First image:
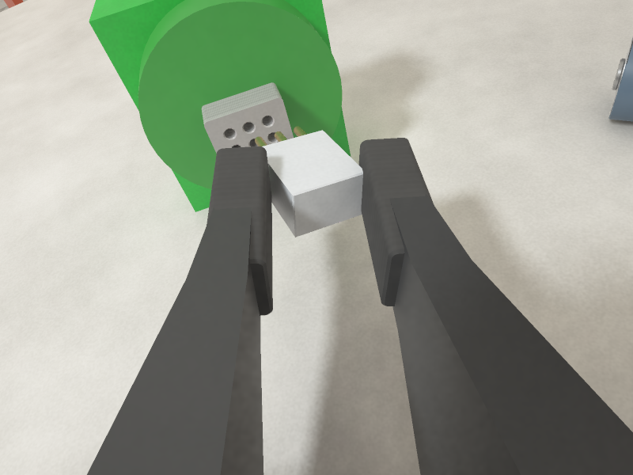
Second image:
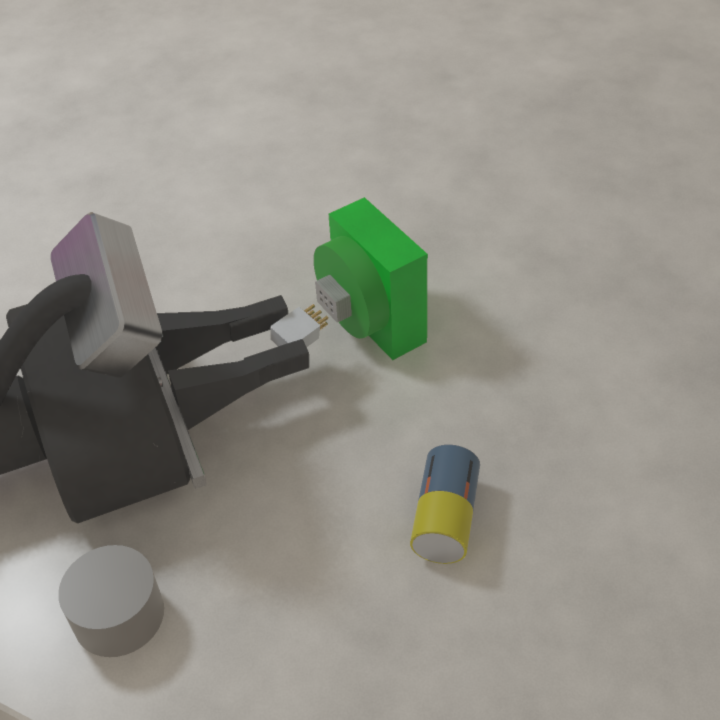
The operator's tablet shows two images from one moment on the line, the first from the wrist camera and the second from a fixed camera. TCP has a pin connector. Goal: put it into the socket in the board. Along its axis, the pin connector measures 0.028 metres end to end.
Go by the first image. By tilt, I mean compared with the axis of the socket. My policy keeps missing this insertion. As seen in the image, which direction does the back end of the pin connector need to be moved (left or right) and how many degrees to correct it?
Left, 11.0 degrees
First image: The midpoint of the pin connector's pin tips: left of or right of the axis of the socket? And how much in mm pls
right, 5.8 mm
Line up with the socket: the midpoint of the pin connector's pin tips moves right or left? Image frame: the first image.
left
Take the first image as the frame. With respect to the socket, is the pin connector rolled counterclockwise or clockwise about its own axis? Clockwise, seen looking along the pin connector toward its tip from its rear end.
clockwise
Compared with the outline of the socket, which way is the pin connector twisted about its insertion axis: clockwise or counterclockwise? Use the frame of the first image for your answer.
It's twisted clockwise.
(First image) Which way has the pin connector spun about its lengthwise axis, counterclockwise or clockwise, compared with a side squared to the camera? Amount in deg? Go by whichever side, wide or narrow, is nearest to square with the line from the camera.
clockwise, 29.6°
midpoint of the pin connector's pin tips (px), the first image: [279, 144]
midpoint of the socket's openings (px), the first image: [252, 136]
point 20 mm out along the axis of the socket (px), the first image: [265, 180]
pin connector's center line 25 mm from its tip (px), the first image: [324, 198]
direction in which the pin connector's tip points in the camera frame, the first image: [-0.42, -0.59, 0.68]
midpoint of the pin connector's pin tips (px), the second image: [320, 314]
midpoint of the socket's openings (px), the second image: [326, 302]
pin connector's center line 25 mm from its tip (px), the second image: [285, 339]
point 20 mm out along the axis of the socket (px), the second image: [294, 317]
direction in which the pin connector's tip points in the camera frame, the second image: [0.71, -0.54, 0.45]
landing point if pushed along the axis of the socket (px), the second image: [332, 308]
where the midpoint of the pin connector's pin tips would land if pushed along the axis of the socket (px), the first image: [273, 129]
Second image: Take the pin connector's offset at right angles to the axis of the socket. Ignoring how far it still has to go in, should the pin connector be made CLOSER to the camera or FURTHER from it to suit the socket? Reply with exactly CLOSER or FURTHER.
FURTHER
